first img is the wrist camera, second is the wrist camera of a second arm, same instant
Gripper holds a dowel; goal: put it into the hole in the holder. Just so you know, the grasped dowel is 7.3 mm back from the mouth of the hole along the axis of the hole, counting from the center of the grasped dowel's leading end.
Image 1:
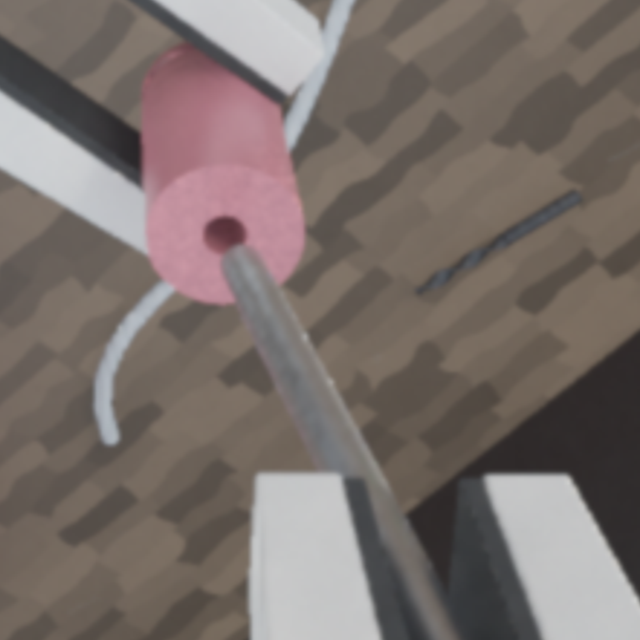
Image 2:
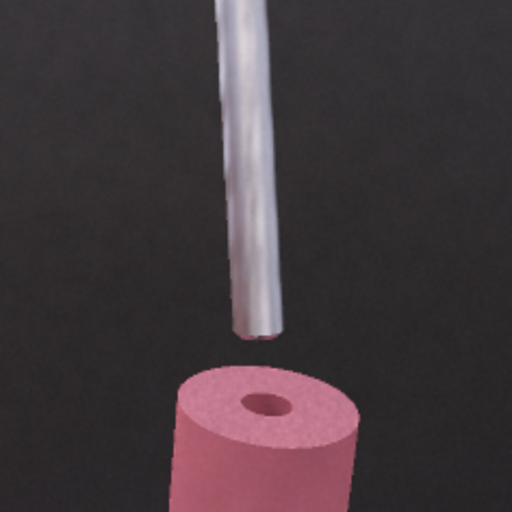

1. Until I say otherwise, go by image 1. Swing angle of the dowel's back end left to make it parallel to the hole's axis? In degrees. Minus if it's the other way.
+11

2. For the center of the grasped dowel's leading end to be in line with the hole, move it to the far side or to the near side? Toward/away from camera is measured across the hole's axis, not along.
far side

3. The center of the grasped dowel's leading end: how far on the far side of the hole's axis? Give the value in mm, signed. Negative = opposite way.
-0.7

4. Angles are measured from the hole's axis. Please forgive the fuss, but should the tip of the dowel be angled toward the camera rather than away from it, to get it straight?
No
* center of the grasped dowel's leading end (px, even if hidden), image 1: (240, 261)
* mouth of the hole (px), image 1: (224, 235)
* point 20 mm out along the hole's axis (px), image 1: (236, 333)
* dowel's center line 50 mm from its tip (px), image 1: (405, 580)
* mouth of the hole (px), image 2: (267, 404)
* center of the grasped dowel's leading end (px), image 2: (258, 335)
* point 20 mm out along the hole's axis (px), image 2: (286, 215)
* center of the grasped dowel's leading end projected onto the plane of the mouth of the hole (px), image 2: (252, 402)
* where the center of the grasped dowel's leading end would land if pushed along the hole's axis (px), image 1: (235, 228)

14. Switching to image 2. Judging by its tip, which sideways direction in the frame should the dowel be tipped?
Left

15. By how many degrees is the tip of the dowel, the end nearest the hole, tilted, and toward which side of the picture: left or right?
8° to the right
